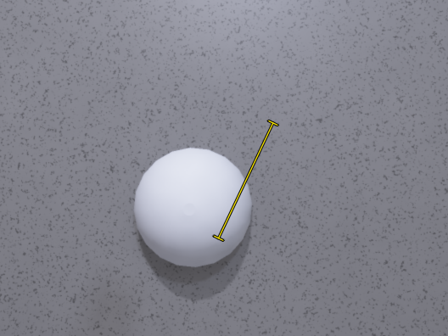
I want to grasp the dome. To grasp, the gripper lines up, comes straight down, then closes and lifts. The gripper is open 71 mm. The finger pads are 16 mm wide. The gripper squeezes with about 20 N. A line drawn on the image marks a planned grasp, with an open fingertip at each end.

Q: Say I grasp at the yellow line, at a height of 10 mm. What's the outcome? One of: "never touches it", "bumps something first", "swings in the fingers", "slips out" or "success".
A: bumps something first
